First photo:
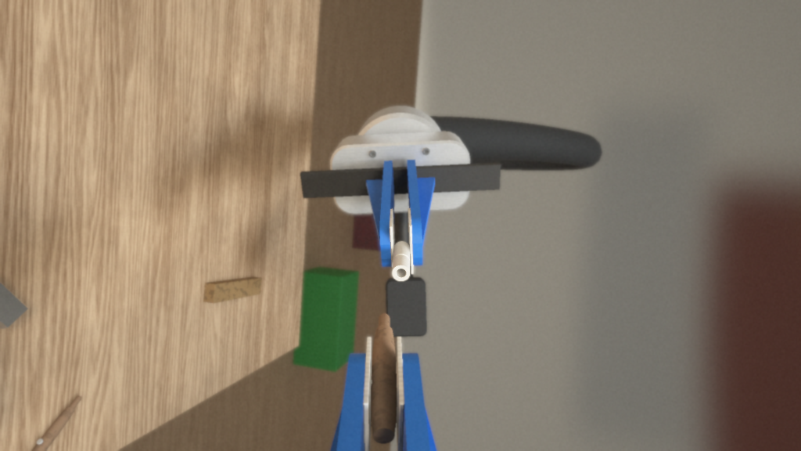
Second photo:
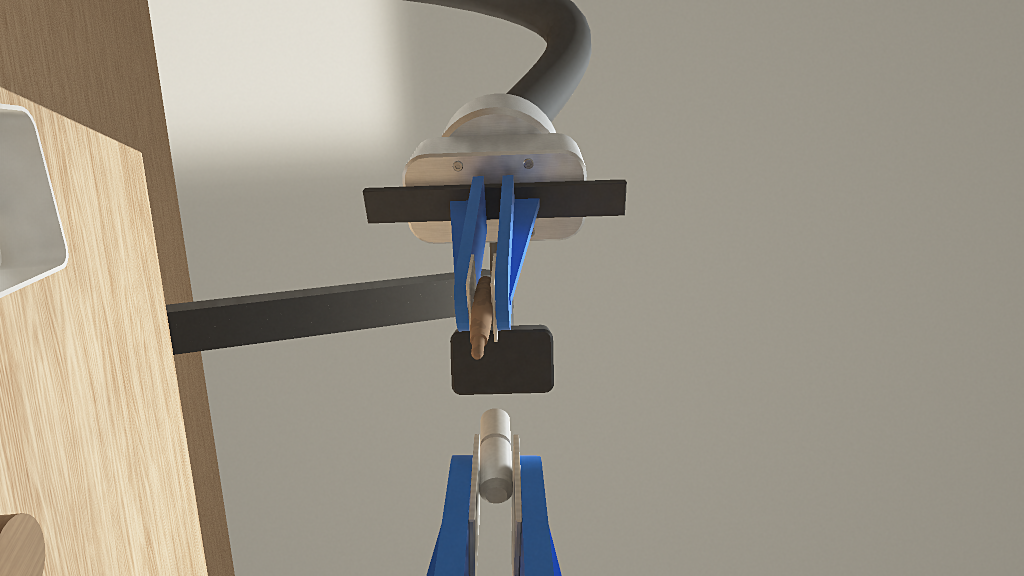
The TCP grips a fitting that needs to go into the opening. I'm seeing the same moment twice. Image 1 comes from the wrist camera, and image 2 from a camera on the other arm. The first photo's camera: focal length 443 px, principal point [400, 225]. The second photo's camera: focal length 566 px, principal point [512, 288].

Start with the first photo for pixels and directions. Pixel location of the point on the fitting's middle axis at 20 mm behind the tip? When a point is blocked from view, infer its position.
[384, 358]
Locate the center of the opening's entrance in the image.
[401, 273]
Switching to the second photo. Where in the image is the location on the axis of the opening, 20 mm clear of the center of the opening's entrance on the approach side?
[494, 373]
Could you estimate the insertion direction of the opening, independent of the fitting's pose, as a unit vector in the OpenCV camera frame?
[0.04, 0.42, -0.91]
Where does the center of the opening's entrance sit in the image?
[495, 420]
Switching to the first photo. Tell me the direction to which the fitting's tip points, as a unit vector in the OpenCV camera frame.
[-0.03, -0.42, 0.91]
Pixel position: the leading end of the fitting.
[384, 315]
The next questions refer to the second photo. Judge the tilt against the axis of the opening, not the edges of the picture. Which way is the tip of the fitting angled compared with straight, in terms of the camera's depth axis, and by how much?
Away from the camera, 4°
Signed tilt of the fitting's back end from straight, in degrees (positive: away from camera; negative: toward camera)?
-4°
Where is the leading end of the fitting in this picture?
[476, 356]
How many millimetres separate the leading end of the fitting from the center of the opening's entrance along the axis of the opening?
29 mm
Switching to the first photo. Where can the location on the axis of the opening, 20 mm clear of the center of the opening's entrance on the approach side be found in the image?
[400, 300]
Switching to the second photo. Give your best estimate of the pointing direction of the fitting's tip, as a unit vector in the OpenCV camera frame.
[-0.01, 0.47, -0.88]
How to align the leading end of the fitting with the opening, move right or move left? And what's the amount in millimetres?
5 mm right
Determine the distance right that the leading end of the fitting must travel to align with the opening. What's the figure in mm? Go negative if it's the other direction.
5
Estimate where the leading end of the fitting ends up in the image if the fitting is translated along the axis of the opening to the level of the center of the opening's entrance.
[474, 420]
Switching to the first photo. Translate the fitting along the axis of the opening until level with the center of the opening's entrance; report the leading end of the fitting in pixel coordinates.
[388, 273]
